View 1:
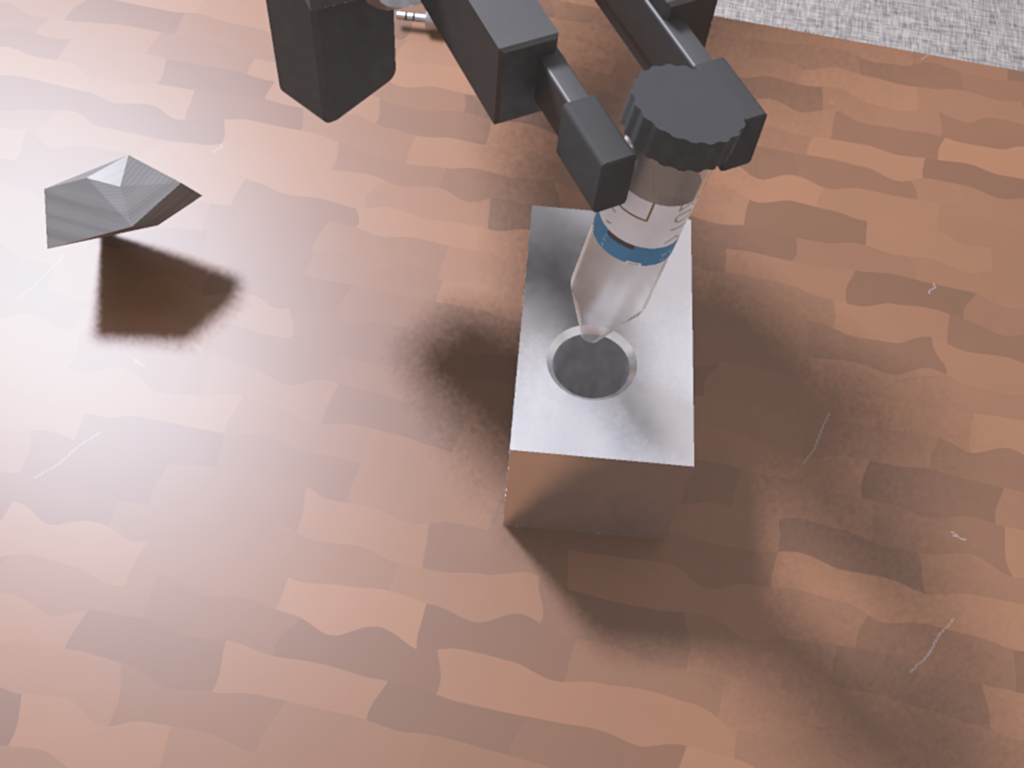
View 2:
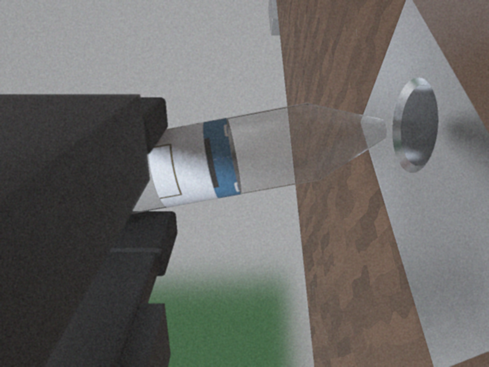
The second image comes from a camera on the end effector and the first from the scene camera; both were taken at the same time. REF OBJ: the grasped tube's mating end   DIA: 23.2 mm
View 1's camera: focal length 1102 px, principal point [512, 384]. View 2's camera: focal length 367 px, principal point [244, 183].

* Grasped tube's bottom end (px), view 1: [590, 335]
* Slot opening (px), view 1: [591, 361]
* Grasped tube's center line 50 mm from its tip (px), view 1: [639, 219]
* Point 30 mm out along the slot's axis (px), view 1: [603, 304]
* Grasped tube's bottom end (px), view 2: [382, 129]
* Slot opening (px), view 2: [412, 126]
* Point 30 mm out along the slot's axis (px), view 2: [313, 127]
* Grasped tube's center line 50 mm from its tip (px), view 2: [216, 159]
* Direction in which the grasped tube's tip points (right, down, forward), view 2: [0.98, -0.18, -0.05]
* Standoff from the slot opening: 10.3 mm
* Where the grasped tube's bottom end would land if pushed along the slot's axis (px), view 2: [417, 128]
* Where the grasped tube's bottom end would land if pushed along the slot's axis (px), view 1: [586, 354]
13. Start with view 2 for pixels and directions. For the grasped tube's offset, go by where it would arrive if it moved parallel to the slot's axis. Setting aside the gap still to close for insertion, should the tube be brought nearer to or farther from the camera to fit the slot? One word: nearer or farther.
farther
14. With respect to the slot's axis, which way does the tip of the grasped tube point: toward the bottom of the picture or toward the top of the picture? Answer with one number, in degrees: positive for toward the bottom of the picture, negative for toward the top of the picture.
-10
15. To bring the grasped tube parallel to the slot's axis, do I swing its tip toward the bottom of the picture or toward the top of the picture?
Down
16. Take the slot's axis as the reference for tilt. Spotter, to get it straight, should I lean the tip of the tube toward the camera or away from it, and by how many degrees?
Away from the camera, 3°
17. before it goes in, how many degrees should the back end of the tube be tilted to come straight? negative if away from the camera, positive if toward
+3°
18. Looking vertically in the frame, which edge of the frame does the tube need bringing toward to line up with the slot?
The top edge
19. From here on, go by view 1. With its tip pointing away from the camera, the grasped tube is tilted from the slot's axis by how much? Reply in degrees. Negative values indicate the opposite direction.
-6
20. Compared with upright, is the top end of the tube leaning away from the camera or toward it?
away
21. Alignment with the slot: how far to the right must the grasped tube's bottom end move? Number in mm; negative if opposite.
2.0
